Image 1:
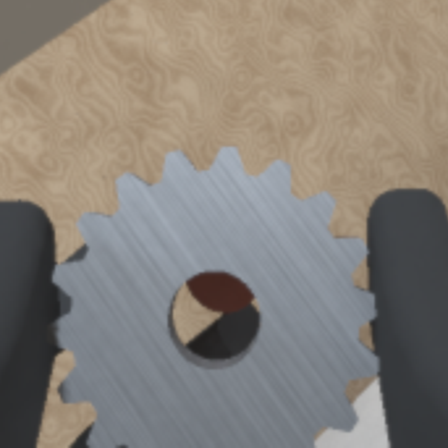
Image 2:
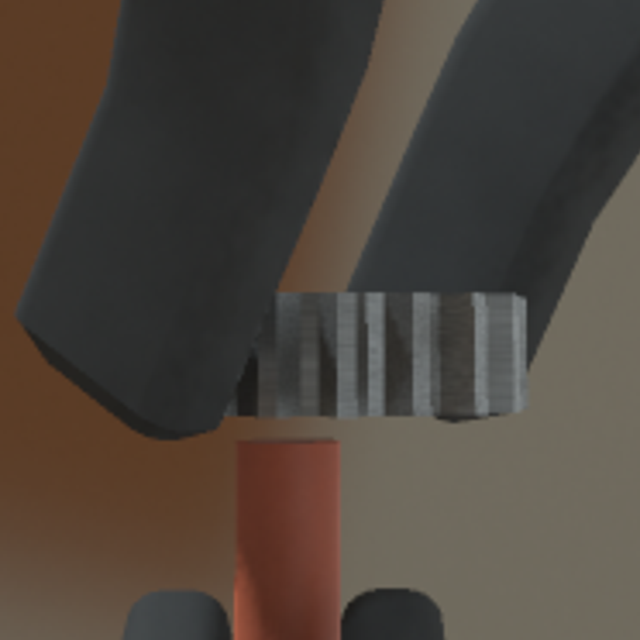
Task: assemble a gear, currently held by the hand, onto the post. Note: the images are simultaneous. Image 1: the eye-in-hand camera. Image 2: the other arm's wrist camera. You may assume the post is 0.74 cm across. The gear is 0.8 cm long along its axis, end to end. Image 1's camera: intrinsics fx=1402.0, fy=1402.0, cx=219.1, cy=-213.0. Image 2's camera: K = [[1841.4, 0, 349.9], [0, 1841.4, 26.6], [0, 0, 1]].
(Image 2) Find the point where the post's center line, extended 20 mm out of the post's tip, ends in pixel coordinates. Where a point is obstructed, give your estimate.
x=287, y=158
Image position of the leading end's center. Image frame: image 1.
x=216, y=313
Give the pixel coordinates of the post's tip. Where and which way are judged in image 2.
x=287, y=441
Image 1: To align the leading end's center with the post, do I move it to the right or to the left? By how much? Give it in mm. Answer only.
Right, 0.6 mm
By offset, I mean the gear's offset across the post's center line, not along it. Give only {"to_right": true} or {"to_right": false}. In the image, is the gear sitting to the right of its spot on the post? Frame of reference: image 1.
{"to_right": false}
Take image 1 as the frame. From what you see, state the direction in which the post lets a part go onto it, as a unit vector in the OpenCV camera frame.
[0.03, 0.29, 0.96]
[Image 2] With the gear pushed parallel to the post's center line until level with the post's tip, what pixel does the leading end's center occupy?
x=322, y=442
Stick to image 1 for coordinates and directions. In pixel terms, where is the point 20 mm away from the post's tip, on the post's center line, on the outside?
x=218, y=279
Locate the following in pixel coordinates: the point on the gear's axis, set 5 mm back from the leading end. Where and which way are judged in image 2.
x=322, y=337
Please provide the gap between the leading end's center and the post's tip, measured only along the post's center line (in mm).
2.2 mm
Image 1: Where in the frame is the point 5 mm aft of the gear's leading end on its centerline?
x=215, y=317
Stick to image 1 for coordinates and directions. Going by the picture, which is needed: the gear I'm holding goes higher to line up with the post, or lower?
higher
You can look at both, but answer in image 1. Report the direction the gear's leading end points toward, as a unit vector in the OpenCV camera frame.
[0.03, 0.29, 0.96]
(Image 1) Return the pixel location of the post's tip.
x=224, y=270
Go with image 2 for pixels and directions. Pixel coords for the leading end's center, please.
x=322, y=410
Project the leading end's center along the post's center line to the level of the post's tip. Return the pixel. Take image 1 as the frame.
x=217, y=311
